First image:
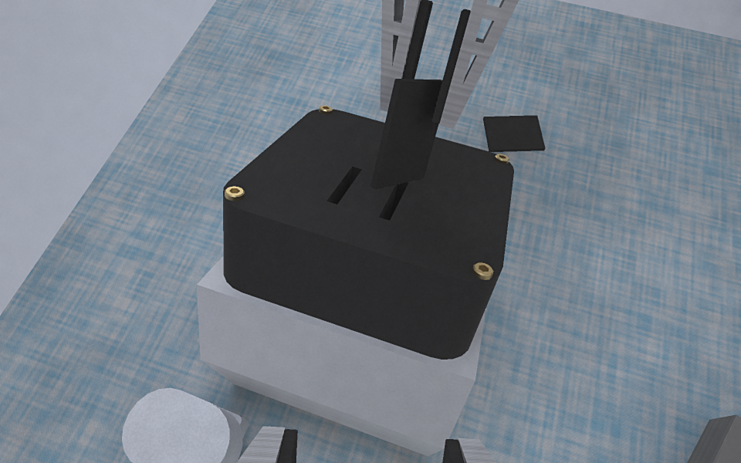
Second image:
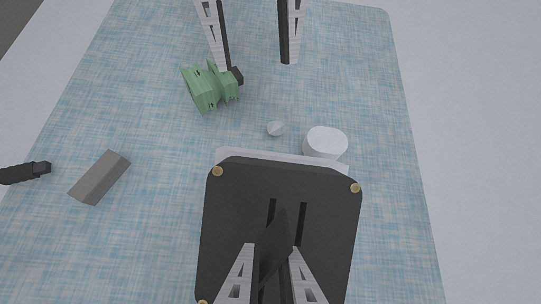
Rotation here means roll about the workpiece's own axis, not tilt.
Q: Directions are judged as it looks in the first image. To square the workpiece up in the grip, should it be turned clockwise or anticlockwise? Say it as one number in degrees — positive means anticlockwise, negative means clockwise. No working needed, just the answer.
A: 31
